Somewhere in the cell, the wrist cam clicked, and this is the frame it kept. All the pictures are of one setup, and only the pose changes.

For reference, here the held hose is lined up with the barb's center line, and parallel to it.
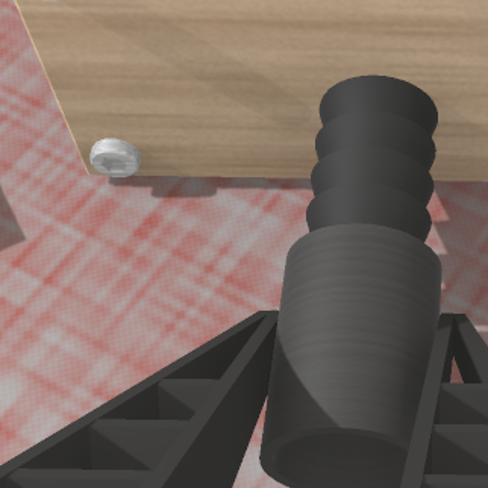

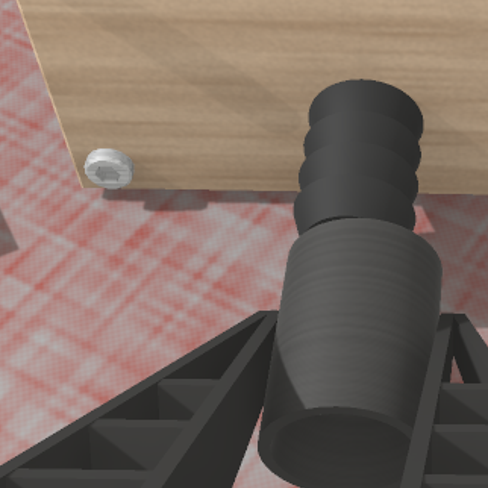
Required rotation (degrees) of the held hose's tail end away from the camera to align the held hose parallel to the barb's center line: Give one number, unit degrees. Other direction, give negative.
0
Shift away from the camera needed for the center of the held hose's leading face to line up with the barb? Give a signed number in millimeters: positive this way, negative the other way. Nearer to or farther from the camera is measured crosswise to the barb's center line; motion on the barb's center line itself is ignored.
2
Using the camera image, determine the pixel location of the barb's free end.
x=350, y=247
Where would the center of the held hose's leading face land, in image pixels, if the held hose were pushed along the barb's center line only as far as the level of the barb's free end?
x=368, y=241
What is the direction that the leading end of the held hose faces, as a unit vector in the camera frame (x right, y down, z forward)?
[0.00, -0.75, 0.66]
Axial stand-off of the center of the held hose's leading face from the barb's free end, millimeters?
4 mm

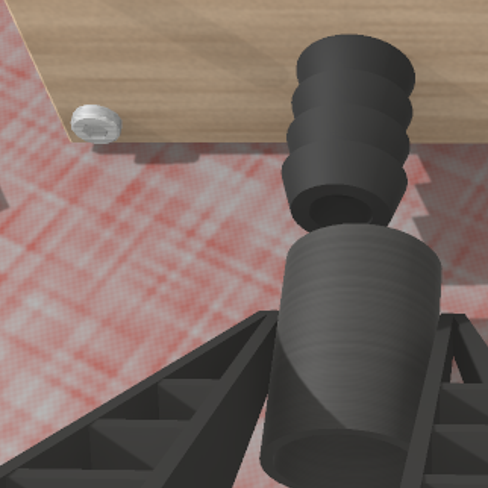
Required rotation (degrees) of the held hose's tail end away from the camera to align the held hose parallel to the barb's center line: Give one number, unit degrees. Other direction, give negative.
0
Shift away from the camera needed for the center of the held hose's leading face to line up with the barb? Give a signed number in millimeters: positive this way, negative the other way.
-3
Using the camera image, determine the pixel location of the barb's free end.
x=340, y=213
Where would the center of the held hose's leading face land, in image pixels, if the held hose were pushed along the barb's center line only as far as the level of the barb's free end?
x=368, y=228
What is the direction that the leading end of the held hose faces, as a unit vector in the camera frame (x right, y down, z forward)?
[0.01, -0.82, 0.57]
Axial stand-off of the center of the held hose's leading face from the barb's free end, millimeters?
5 mm

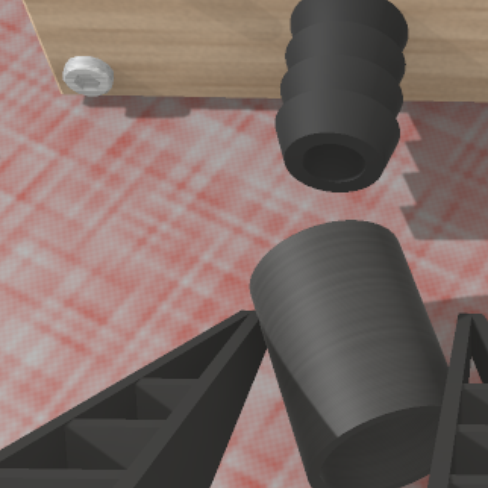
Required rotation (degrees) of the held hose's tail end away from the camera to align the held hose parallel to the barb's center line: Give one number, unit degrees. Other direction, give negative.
5
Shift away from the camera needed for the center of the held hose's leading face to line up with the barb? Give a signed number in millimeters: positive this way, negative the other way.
-6
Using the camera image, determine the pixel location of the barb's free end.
x=333, y=163
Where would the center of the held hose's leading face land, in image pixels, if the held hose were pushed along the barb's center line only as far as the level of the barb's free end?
x=334, y=191
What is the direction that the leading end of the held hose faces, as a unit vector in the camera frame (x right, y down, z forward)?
[-0.36, -0.76, 0.54]
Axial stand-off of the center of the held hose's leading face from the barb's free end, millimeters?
11 mm

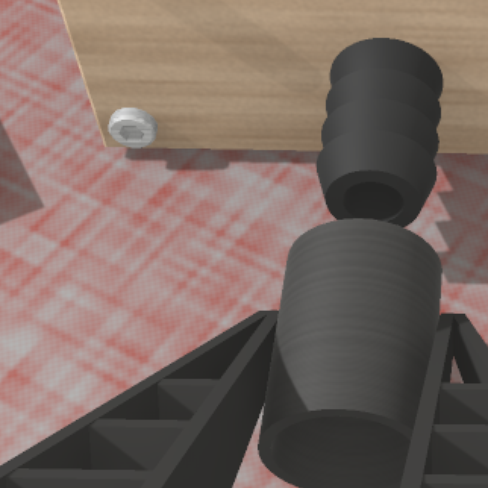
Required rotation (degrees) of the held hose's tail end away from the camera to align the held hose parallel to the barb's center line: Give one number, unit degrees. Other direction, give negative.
0
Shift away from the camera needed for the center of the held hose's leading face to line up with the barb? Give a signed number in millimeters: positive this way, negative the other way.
0
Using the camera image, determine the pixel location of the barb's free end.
x=373, y=202
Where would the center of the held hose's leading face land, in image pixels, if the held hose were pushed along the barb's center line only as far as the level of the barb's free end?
x=372, y=202
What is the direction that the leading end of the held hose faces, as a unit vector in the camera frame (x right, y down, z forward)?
[0.00, -0.76, 0.65]
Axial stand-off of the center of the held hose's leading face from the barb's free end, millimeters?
10 mm

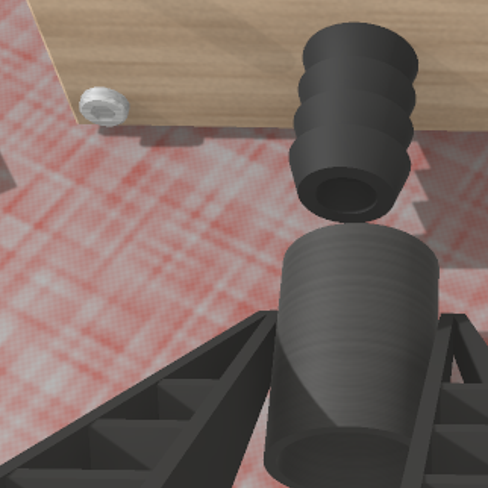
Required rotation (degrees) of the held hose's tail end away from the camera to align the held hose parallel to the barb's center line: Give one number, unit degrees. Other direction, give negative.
1
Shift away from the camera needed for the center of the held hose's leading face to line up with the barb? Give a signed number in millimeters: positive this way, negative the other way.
0
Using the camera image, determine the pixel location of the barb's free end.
x=346, y=196
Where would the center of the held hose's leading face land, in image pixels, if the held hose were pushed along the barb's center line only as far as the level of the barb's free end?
x=368, y=199
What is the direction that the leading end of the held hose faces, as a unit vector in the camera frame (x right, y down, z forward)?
[-0.03, -0.81, 0.58]
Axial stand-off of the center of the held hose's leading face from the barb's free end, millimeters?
10 mm

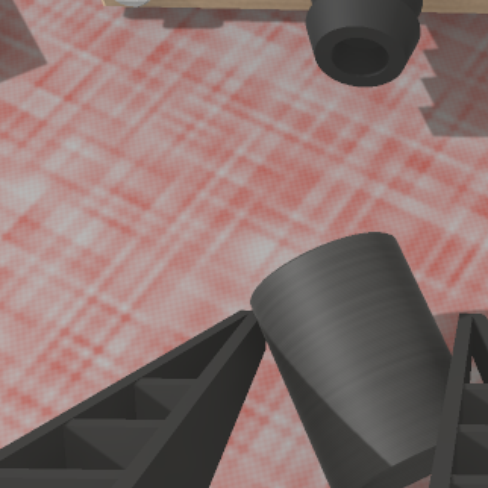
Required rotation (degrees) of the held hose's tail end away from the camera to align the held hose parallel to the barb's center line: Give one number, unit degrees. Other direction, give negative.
-12
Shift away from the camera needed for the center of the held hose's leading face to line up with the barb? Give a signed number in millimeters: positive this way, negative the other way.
-1
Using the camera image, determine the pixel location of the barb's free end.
x=360, y=57
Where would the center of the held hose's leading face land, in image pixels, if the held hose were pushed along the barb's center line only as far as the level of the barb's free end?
x=348, y=60
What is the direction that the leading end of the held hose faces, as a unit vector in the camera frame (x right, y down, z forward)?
[-0.44, -0.85, 0.28]
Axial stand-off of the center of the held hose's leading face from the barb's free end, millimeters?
33 mm

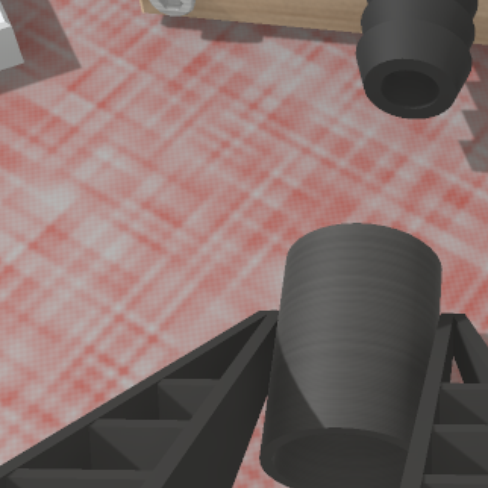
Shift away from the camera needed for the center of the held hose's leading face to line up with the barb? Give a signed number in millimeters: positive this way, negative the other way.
-3
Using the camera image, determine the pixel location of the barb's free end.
x=409, y=89
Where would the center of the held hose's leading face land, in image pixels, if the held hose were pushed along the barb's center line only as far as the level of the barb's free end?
x=388, y=100
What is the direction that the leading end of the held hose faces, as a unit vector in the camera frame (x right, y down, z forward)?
[0.01, -0.82, 0.58]
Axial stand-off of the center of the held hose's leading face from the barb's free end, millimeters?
26 mm
